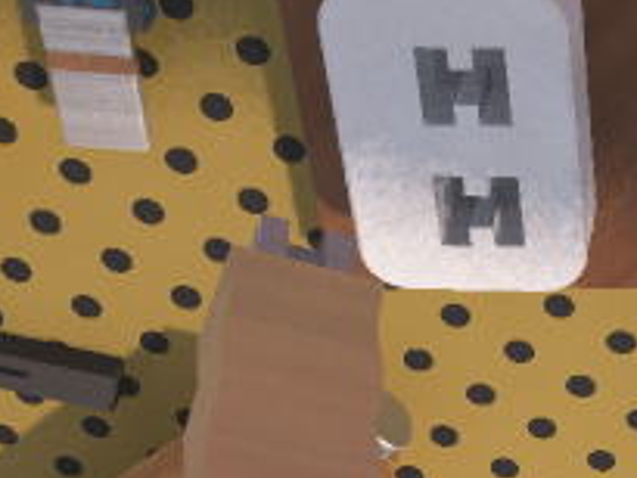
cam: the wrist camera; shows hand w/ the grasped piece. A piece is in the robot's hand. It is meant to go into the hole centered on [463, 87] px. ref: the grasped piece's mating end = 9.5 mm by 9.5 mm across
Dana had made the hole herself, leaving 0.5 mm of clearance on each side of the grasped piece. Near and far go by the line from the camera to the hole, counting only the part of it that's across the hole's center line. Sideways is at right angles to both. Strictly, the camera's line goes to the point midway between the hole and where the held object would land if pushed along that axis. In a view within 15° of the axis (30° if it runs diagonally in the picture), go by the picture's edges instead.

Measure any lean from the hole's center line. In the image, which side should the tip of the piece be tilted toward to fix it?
Right

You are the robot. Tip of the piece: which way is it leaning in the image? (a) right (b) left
b

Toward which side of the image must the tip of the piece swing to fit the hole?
Right

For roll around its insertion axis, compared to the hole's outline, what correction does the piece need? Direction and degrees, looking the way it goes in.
Counterclockwise 26°

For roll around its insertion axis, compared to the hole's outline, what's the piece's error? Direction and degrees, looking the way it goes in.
Clockwise 26°

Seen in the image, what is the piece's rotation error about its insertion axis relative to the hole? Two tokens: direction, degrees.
clockwise 26

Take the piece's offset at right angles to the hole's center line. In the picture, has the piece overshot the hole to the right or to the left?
It has overshot to the left.

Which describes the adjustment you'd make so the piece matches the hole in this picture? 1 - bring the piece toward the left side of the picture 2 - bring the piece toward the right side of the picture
2

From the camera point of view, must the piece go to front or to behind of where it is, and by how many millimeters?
To front, 7.1 mm

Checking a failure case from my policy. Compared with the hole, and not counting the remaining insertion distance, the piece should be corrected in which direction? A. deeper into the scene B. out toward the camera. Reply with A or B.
B

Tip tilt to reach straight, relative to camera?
5° toward the camera.
